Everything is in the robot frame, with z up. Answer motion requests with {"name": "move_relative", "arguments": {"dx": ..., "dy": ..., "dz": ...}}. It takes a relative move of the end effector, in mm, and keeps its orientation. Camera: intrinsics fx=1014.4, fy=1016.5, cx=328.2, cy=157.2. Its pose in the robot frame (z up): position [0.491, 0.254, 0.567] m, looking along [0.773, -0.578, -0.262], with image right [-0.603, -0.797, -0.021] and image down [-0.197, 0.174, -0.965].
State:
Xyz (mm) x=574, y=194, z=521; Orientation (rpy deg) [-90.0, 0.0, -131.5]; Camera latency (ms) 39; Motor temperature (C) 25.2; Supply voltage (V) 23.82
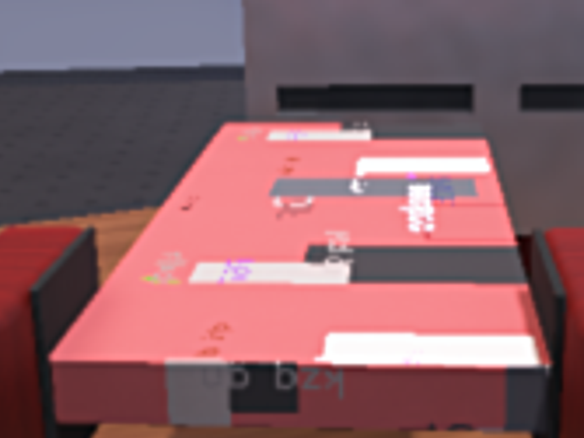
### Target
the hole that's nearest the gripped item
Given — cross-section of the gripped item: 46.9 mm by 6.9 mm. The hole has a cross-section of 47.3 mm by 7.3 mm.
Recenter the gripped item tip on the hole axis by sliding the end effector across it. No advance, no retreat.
{"name": "move_relative", "arguments": {"dx": -1, "dy": -2, "dz": -4}}

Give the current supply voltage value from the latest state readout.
23.82 V
